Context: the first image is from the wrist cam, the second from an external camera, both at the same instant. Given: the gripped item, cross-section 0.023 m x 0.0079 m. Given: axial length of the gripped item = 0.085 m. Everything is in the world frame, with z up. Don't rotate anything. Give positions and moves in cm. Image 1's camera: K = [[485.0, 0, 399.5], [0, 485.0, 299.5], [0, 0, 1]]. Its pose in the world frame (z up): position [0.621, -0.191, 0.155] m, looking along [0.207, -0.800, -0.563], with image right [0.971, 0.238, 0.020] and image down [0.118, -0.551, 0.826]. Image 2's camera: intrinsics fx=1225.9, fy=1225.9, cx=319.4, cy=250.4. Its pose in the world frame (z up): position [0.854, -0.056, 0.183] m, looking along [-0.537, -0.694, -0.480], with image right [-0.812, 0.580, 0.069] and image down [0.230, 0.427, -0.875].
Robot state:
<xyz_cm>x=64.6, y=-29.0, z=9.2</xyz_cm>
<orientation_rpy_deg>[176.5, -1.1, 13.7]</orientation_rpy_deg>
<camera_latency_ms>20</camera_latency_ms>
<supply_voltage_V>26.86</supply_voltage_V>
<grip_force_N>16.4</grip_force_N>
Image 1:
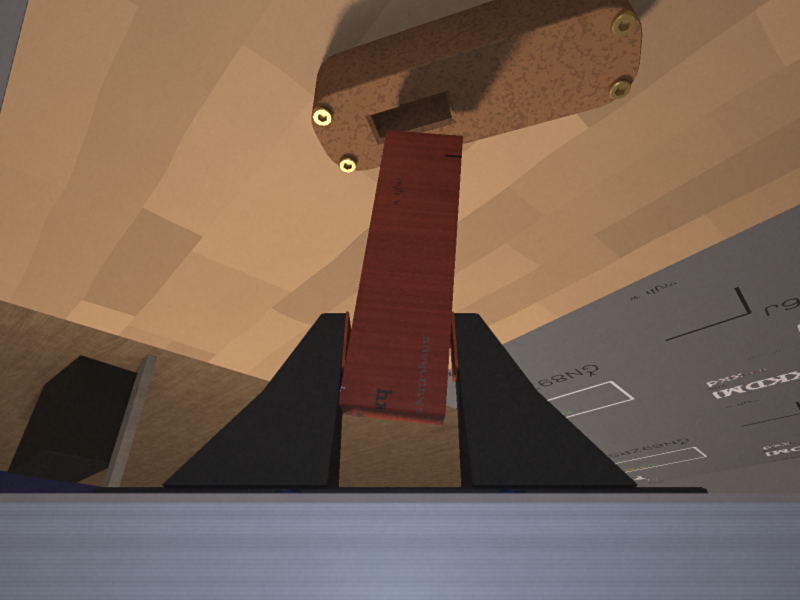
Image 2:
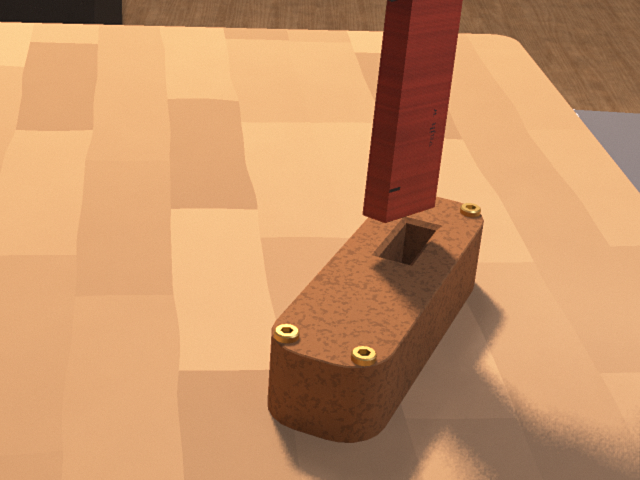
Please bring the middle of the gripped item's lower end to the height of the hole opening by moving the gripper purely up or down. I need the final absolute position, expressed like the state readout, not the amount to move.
x=64.6, y=-29.0, z=8.3
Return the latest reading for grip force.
16.4 N
